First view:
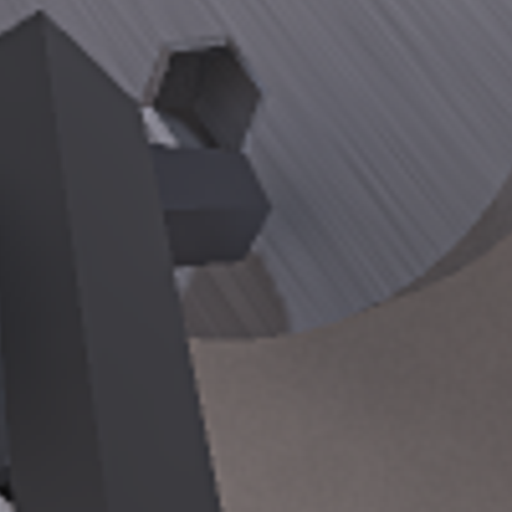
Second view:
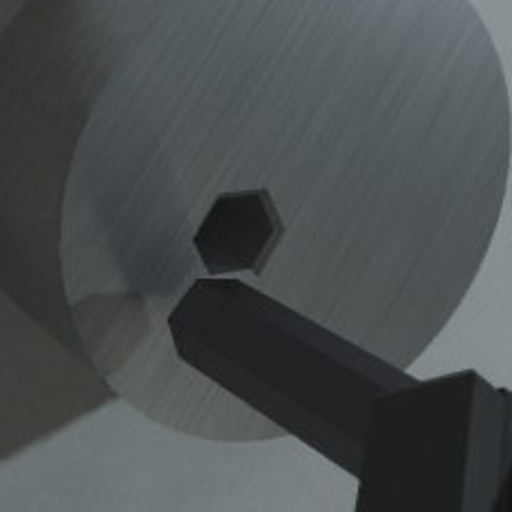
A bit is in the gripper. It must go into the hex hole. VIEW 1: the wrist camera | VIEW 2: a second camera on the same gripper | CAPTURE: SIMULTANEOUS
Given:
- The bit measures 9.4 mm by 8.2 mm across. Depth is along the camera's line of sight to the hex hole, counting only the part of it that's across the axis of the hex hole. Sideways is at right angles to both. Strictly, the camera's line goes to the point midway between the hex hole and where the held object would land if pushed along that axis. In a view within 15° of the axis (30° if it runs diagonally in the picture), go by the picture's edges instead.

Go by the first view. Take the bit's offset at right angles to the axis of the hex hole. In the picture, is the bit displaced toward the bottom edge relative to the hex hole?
Yes
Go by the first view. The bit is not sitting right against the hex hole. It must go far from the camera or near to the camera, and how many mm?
Far from the camera, by 2.8 mm.
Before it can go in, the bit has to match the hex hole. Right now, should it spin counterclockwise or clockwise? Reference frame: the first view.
counterclockwise
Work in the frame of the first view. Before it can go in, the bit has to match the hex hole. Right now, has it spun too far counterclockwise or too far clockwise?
clockwise
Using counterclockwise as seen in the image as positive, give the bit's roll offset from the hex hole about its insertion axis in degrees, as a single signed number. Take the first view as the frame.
-9
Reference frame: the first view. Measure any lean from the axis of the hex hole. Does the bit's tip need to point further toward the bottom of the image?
No
